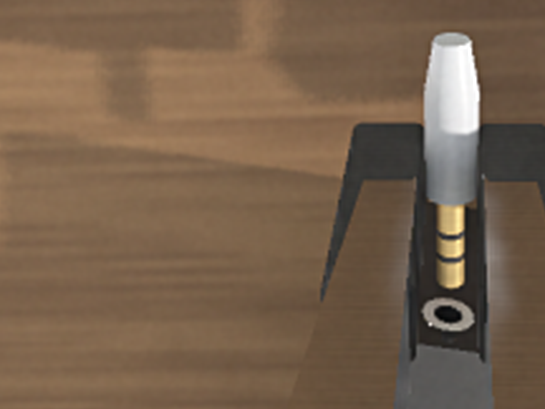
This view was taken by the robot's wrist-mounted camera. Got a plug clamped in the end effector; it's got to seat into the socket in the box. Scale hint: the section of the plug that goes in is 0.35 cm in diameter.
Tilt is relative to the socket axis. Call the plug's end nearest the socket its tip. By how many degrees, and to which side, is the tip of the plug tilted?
9° to the right
